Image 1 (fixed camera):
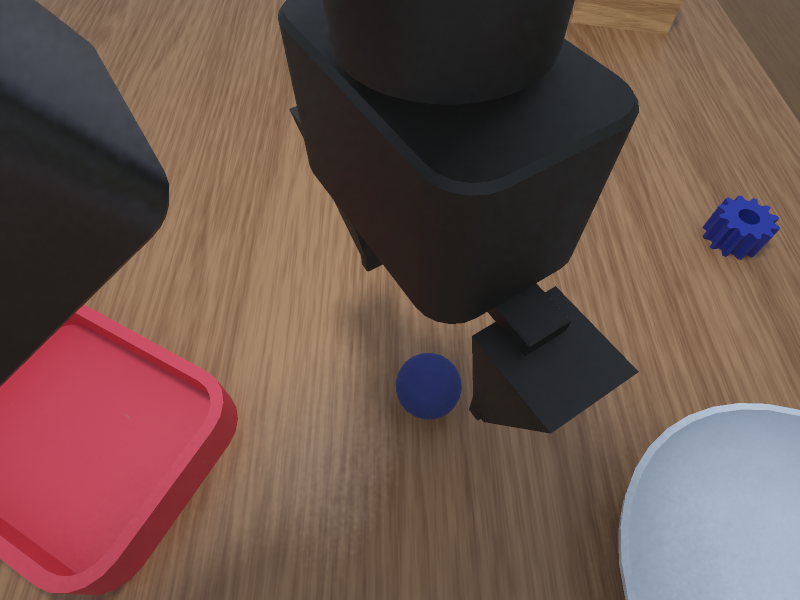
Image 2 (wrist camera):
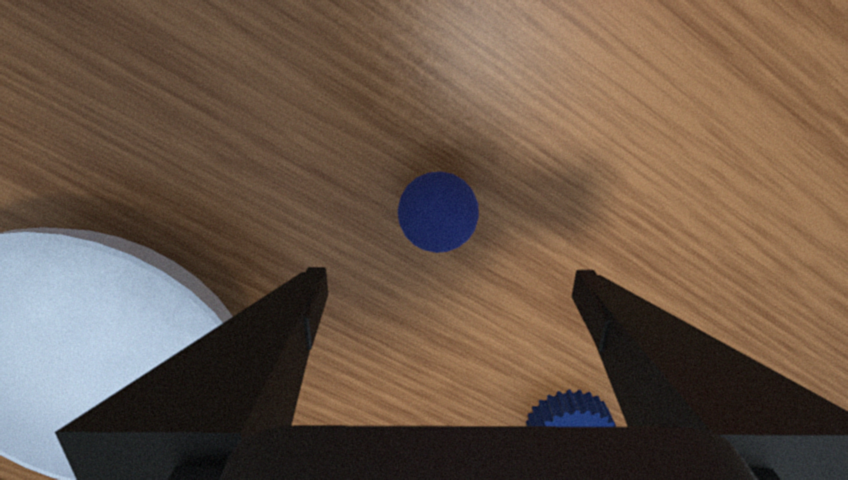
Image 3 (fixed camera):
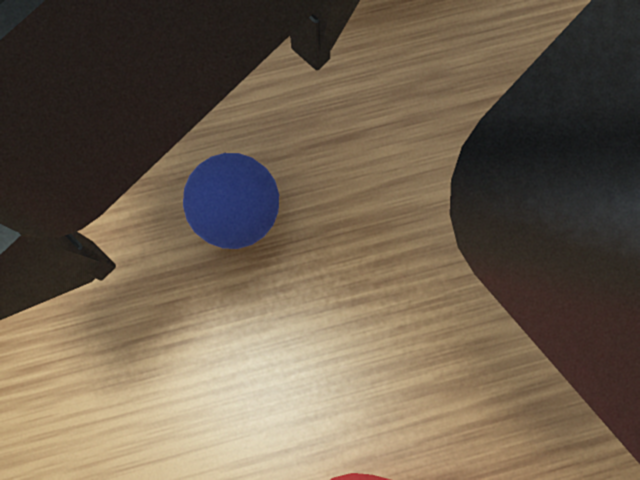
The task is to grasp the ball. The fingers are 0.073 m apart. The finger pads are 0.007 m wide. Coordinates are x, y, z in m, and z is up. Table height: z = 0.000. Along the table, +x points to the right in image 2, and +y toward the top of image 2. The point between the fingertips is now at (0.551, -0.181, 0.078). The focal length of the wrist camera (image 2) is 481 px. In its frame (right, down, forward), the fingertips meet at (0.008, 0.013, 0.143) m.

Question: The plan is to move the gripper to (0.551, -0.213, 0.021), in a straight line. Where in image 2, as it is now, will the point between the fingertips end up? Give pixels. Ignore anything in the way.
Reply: (440, 274)

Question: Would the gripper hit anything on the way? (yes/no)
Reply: no

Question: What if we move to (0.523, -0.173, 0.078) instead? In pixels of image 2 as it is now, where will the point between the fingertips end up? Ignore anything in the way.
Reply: (354, 258)

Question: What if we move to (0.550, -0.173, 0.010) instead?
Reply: (440, 178)

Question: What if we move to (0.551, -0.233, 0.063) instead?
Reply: (445, 379)

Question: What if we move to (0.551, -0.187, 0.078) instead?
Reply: (450, 299)

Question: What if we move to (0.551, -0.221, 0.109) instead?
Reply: (453, 461)

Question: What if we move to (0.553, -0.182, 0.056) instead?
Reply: (452, 250)

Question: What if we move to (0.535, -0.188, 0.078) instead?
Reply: (398, 300)
